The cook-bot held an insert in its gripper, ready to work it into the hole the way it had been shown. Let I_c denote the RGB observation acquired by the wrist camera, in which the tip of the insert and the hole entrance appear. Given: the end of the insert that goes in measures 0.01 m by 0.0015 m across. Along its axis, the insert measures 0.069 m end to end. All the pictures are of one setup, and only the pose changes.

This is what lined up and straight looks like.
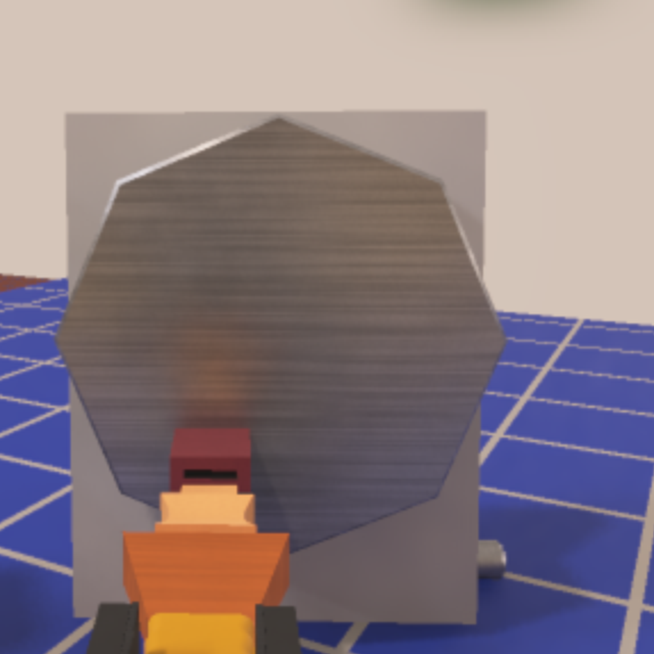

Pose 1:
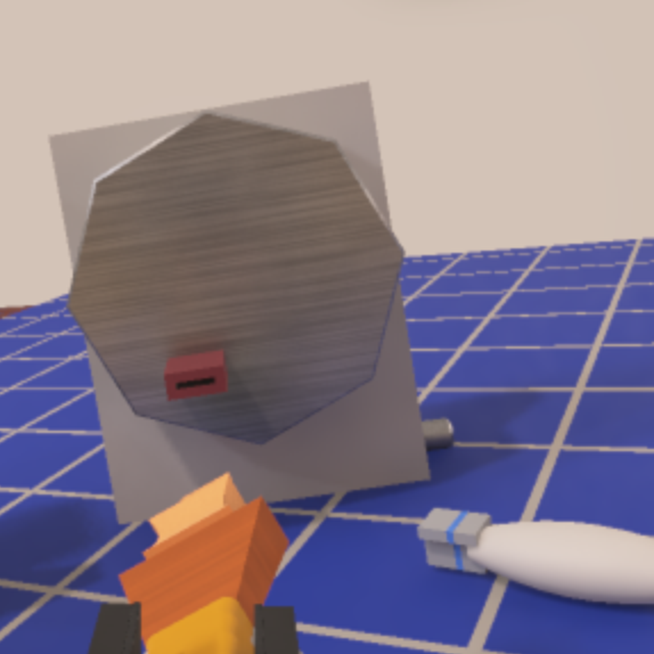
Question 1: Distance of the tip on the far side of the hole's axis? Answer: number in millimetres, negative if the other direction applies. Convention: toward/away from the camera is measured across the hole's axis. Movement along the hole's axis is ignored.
0.2
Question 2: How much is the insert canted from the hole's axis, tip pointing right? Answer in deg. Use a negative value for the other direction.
0
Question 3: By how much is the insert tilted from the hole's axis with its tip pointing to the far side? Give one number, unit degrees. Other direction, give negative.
0
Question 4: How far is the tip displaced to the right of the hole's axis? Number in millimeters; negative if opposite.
4.7
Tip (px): (207, 488)
